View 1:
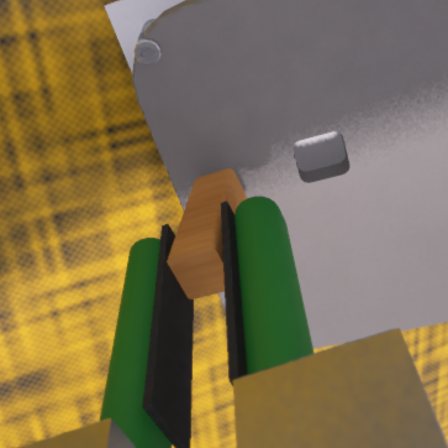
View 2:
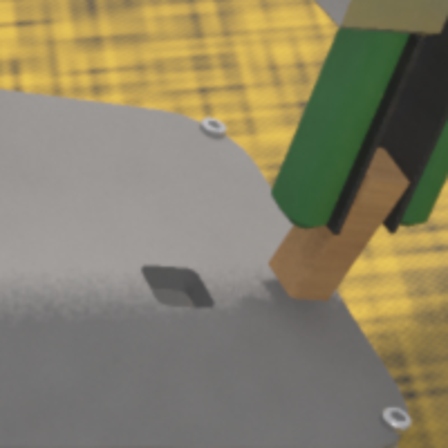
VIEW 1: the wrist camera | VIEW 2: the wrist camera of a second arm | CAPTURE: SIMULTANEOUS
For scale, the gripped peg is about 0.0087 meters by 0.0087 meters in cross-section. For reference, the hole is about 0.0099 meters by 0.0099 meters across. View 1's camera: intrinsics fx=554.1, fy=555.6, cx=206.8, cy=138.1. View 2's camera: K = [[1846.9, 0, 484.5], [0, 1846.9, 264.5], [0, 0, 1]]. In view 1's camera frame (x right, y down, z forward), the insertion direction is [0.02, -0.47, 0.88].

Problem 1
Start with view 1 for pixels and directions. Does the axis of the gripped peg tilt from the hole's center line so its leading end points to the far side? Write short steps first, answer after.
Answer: Leading end at (220, 191)
20 mm back along its center line: (204, 256)
If it were straight, that would be at (220, 259)
The difference has a component of 4.7 px to the near side
At about 4.82 px/mm, that's 4.7 / 4.82 = 1.0 mm
Its rear end leans asin(1.0 / 20) = 3° that way, so its leading end points to the far side
So: yes
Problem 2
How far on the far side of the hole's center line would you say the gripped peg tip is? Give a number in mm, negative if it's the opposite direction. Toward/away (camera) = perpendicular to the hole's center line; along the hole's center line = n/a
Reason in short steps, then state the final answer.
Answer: View 1: leading end at (220, 191), hole at (321, 158)
View 2: leading end at (298, 280), hole at (177, 286)
Let g be the gap along the axis, d the offset away from view 1's camera, and s the offset to the right in view 1
s ≈ -20.2 mm
In view 1 it looks 0.7 mm out along the axis: 0.52 g + 0.84 d + 0.15 s = 0.7
In view 2 it looks 8.3 mm out along the axis: 0.85 g + 0.47 d - 0.23 s = 8.3
Solving: g = 2.8 mm, d = 2.7 mm
So: +2.7
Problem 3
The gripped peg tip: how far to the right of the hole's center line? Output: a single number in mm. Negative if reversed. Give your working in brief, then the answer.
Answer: Leading end at (220, 191), hole at (321, 158)
Gap along the axis ≈ 2.6 mm
Pushed straight in, it lands at (221, 184)
Its miss has a component of 103.1 px left
Scale that way ≈ 5.1 px/mm
Offset = 103.1 / 5.1 = 20.2 mm
So: -20.2
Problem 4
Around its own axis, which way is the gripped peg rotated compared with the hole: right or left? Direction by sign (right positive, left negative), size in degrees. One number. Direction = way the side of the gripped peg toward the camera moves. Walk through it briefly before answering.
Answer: Across its leading end, its midline runs from (201, 197) to (241, 185)
Matched to the hole, that would run from (200, 195) to (242, 187)
So it's rolled about 7° left
So: -7
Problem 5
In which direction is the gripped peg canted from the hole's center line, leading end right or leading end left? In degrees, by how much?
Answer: right, 7 degrees
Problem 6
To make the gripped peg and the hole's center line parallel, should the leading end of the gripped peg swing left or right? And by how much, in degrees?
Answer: left, 7 degrees
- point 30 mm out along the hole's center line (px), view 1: (353, 261)
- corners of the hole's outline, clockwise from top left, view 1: (290, 143), (341, 129), (351, 172), (302, 184)
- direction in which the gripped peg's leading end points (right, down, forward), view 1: [0.15, -0.44, 0.88]
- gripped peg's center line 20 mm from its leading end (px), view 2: (363, 185)
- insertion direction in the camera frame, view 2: [-0.42, 0.79, 0.46]
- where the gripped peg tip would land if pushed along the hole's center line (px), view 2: (292, 293)
